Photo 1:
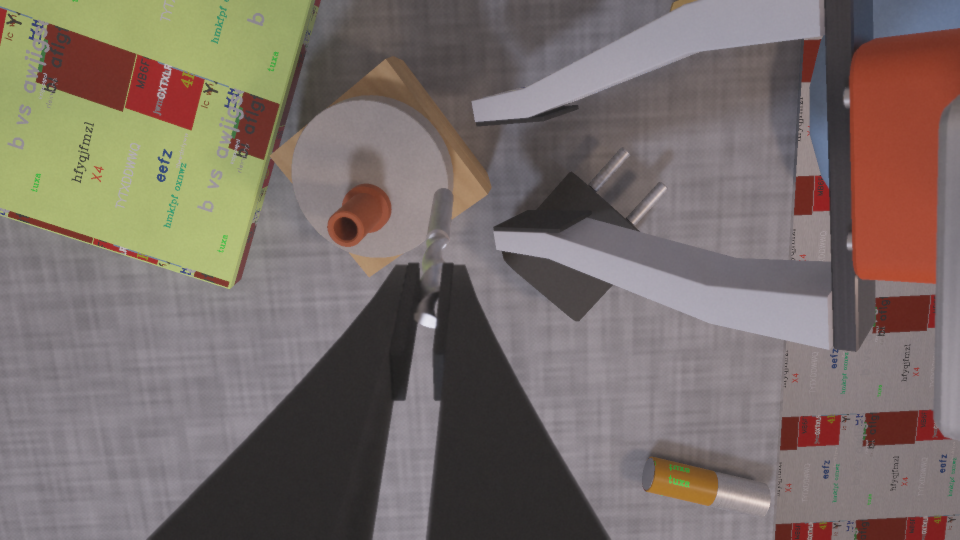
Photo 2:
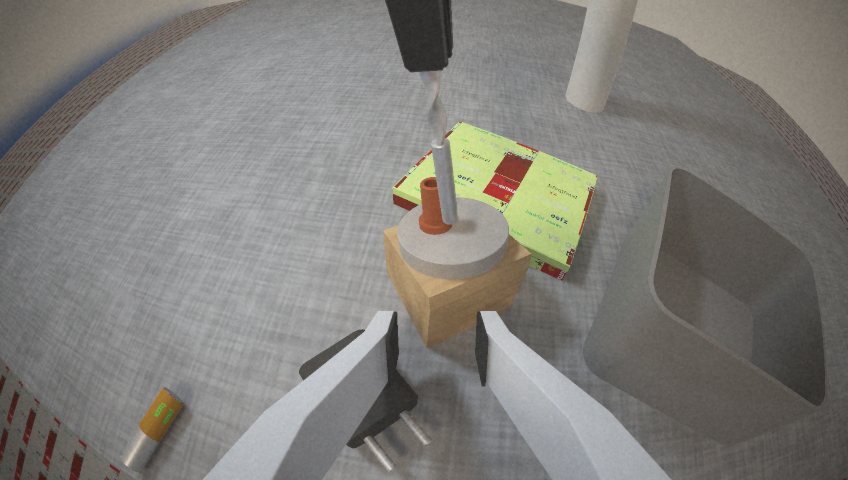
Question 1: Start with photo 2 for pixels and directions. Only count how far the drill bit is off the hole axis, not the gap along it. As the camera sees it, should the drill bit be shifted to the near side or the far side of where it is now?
the far side
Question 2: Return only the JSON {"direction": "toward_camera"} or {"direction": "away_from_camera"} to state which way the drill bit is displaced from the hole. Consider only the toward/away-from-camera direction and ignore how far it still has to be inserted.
{"direction": "toward_camera"}
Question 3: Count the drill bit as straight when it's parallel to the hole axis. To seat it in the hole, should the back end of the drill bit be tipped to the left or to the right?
right
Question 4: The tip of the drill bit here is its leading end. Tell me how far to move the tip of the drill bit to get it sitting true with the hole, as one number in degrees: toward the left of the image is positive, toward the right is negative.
4°
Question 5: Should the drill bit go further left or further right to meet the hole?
left
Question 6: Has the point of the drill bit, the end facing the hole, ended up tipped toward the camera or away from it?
Away from it
